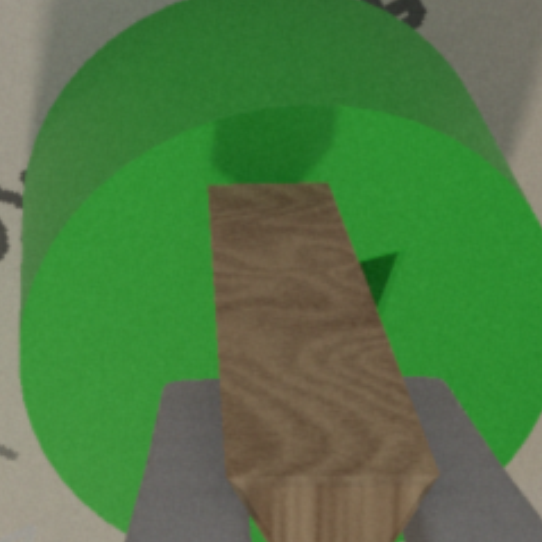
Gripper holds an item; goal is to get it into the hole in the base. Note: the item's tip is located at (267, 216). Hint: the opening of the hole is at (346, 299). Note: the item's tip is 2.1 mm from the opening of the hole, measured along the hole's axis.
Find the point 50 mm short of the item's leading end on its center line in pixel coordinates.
(300, 377)
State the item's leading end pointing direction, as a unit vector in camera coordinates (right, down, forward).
[0.02, -0.36, 0.93]
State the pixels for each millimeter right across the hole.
9.3
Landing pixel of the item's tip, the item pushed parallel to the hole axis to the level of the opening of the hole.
(265, 207)
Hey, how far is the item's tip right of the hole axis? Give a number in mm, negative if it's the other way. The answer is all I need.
-5.7
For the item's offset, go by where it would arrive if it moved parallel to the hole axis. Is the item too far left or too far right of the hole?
left
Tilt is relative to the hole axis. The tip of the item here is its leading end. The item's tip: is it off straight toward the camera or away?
Away, by 14°.
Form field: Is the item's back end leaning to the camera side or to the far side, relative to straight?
The back end leans 14° to the camera side.
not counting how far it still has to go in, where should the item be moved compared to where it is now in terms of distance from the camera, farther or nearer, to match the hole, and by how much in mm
farther, 13.6 mm
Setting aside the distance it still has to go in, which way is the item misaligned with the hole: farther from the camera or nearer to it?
Nearer
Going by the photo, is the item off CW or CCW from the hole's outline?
It's off 15° CW.
